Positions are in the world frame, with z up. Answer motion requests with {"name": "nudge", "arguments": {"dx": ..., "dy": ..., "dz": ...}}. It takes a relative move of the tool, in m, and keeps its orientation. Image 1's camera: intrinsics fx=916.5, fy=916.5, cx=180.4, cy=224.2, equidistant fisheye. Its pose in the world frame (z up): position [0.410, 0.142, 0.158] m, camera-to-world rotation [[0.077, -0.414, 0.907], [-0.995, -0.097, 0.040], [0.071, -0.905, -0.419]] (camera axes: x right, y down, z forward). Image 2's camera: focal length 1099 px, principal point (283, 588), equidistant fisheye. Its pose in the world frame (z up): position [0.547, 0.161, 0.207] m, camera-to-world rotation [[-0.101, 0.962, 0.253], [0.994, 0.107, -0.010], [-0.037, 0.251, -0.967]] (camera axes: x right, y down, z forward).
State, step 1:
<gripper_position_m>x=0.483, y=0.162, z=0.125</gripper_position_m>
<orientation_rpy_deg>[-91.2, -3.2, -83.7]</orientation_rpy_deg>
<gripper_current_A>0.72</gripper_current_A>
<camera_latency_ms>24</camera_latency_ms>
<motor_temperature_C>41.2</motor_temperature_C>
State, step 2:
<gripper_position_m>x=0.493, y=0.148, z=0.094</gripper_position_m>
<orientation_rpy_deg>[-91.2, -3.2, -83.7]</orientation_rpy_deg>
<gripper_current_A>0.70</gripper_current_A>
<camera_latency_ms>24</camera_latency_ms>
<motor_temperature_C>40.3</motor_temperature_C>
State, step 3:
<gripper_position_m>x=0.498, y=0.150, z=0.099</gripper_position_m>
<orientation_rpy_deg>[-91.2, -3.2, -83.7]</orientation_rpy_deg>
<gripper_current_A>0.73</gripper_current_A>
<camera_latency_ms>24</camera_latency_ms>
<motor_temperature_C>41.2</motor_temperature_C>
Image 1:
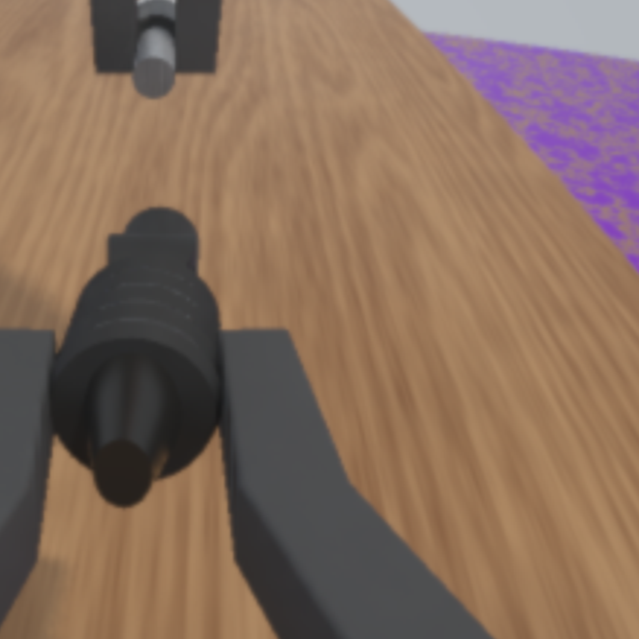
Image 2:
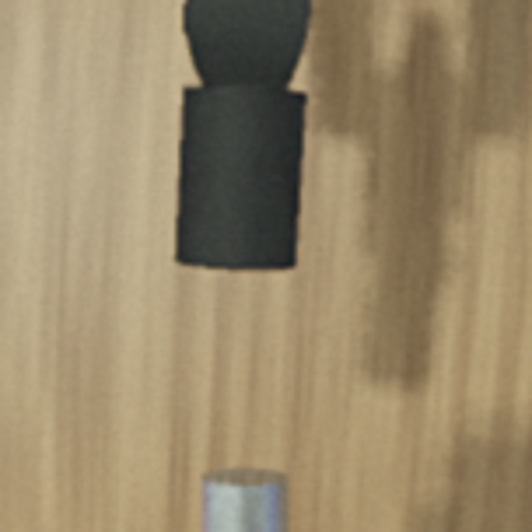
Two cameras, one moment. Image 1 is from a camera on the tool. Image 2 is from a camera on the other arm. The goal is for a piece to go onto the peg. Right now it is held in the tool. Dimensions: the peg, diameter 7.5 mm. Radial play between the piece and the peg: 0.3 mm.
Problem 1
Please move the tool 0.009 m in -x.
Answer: {"name": "nudge", "arguments": {"dx": -0.009, "dy": 0.000, "dz": 0.000}}
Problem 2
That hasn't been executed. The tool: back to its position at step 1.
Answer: {"name": "nudge", "arguments": {"dx": -0.015, "dy": 0.012, "dz": 0.026}}
